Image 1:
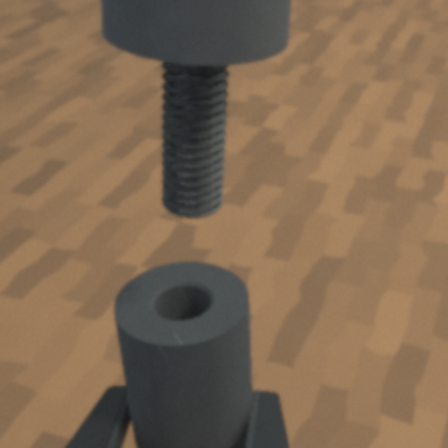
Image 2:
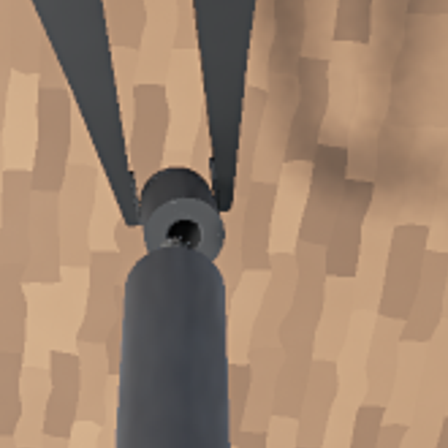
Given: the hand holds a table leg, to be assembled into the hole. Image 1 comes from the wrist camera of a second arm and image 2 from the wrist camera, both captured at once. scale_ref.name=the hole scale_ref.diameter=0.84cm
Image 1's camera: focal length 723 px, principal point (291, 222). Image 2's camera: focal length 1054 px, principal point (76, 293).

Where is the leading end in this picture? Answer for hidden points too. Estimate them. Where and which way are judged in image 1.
(192, 204)

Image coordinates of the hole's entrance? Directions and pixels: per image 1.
(182, 300)

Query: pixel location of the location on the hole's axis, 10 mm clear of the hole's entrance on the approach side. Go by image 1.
(176, 244)

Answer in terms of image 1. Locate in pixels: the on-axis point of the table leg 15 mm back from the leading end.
(195, 95)

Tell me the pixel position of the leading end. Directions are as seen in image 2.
(175, 252)

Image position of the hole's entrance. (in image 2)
(184, 236)

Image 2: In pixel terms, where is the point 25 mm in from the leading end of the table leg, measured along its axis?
(174, 297)

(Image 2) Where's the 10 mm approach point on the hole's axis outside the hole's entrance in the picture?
(188, 250)

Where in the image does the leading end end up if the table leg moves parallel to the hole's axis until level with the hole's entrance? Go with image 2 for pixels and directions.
(169, 225)

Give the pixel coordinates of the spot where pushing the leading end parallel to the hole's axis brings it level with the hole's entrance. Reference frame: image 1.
(201, 315)

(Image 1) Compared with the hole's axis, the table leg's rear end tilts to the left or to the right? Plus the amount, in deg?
5° right

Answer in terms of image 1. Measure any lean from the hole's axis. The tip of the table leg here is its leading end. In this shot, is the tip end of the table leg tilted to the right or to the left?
It's tilted to the left.

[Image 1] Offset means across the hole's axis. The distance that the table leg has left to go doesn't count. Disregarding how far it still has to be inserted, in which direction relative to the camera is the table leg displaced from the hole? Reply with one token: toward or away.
toward

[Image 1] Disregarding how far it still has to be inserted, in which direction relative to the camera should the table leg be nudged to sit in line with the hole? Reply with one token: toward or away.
away

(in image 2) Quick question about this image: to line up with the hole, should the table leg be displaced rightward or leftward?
It should be displaced rightward.
